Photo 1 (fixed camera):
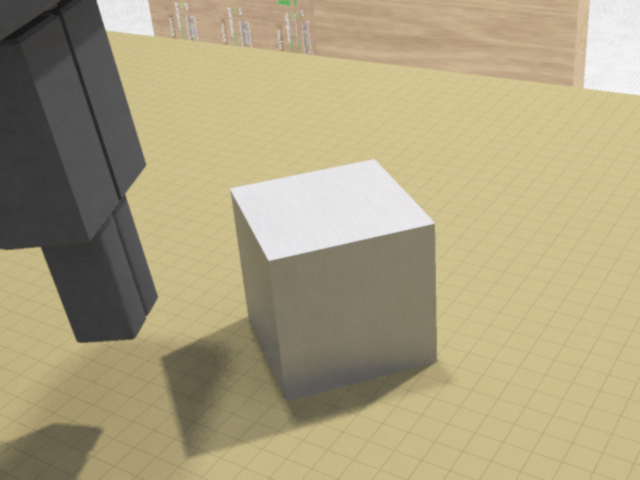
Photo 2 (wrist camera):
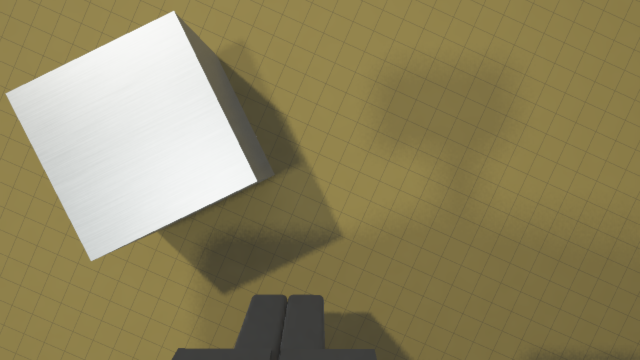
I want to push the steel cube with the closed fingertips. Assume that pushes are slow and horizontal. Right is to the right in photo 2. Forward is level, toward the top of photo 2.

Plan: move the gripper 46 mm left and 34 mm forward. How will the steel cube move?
It slides, and turns clockwise by about 25° (seen from above).
